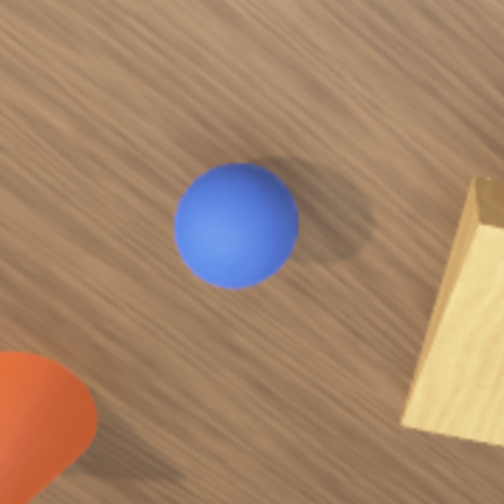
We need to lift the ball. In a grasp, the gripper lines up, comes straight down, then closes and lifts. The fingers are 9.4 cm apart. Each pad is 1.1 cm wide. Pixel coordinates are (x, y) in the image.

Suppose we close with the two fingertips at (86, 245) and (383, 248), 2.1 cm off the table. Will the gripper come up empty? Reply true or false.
false
